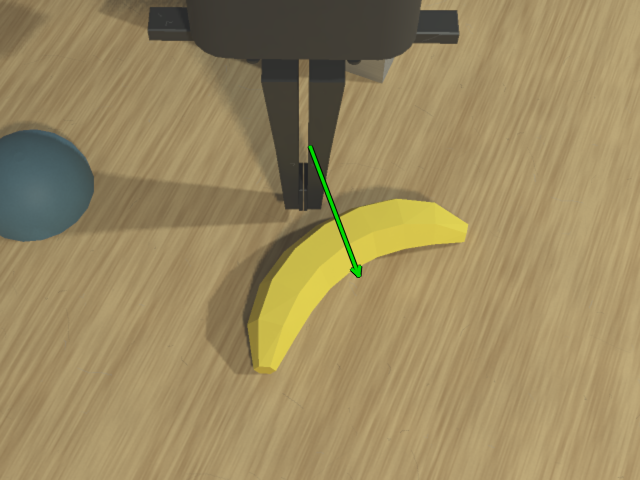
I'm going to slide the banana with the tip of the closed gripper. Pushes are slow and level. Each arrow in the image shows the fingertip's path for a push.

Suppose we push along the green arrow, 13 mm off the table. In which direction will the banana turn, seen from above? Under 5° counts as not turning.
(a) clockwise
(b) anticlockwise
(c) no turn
a
